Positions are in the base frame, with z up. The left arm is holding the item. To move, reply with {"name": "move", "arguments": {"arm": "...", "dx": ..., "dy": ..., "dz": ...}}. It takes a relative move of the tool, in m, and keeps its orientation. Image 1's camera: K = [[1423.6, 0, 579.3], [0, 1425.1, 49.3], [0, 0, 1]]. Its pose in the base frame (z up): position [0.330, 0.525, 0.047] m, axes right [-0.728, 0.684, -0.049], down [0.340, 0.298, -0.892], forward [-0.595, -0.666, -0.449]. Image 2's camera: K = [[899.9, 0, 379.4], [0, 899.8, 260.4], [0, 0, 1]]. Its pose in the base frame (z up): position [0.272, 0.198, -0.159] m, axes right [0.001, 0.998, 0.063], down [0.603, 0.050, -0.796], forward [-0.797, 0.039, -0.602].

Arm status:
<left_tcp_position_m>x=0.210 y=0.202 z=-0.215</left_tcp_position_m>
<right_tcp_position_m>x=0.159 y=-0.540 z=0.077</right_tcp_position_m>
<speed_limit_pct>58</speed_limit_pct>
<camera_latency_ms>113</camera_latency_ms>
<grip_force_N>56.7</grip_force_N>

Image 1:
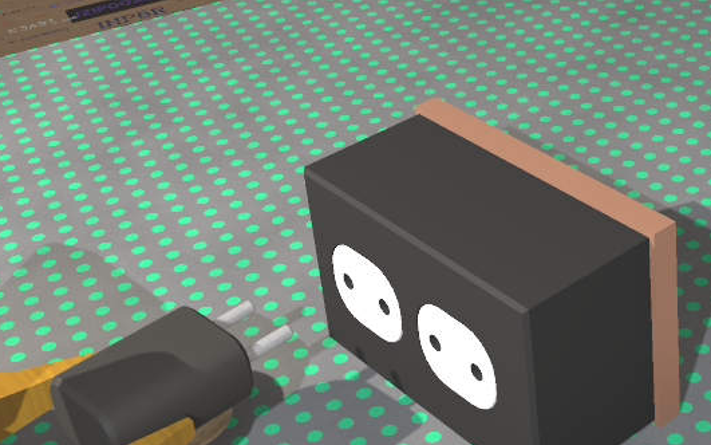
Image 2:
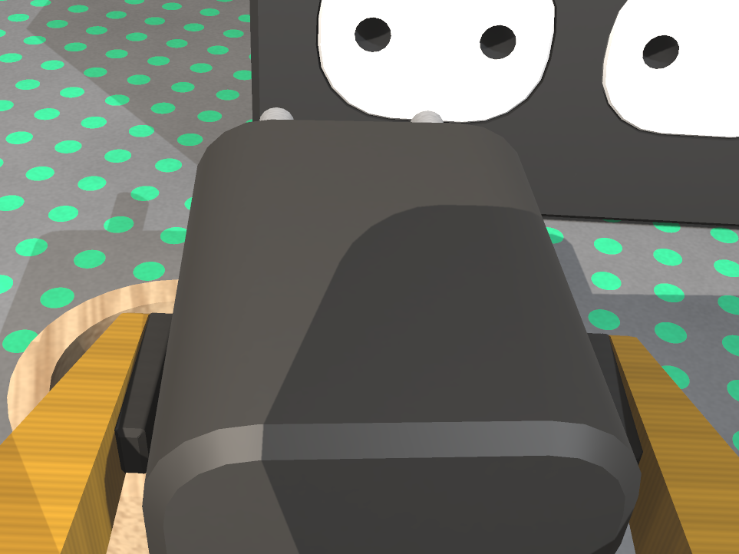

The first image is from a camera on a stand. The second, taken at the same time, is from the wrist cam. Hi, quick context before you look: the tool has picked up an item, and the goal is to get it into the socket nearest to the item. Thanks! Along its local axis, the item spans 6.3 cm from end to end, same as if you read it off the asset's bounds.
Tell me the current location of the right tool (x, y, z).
x=0.159 y=-0.540 z=0.077

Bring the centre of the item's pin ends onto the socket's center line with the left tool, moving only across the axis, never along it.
{"name": "move", "arguments": {"arm": "left", "dx": 0.000, "dy": 0.012, "dz": 0.000}}

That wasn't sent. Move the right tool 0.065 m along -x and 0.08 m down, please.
{"name": "move", "arguments": {"arm": "right", "dx": -0.065, "dy": 0.000, "dz": -0.080}}
